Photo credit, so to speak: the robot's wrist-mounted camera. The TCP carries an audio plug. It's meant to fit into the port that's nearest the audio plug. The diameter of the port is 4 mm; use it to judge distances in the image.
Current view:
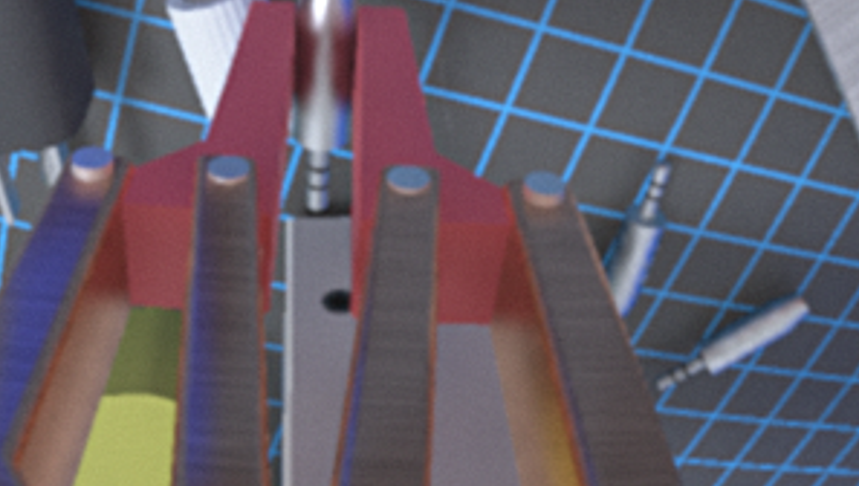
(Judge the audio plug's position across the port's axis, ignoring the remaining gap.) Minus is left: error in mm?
-4.3 mm
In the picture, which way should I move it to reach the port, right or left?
right
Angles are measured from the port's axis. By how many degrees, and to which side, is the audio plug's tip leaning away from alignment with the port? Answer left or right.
2.4 degrees, left
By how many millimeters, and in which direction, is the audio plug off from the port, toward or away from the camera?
5.1 mm toward the camera
